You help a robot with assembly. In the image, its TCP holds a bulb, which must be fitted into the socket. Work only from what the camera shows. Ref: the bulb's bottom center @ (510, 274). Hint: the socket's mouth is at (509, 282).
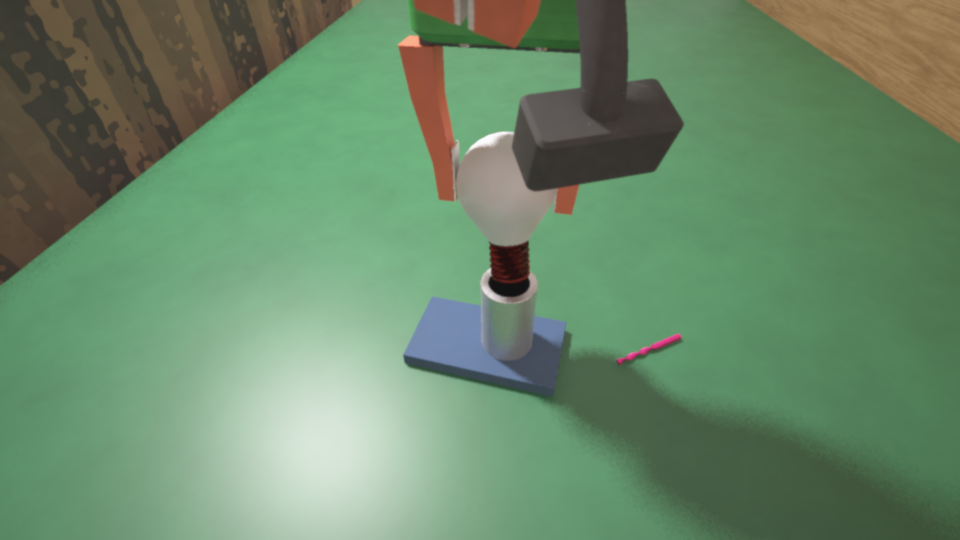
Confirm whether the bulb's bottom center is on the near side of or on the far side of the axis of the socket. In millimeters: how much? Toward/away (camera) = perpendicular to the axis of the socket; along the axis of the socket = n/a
Far side, 2 mm
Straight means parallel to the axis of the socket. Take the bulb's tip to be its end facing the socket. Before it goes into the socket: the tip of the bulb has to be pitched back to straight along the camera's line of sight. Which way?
Away from the lens
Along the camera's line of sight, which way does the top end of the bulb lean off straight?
Away from the camera
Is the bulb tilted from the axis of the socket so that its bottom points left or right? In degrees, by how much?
Right, 4.5°
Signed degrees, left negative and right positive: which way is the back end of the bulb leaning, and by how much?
-4.5°
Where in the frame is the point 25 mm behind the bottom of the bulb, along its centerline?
(508, 239)
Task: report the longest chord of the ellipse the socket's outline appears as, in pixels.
42 px
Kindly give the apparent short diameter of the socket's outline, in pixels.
29 px
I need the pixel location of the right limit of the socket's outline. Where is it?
(530, 283)
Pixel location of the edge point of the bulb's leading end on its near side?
(509, 283)
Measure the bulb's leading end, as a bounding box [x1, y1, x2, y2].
[492, 267, 528, 283]
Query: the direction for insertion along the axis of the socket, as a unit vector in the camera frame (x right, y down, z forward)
[0.01, 0.74, 0.67]
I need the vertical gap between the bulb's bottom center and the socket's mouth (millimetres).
5 mm
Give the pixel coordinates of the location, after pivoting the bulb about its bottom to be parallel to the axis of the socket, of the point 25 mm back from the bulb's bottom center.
(511, 244)
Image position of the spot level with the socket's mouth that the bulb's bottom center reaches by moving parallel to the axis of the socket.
(510, 280)
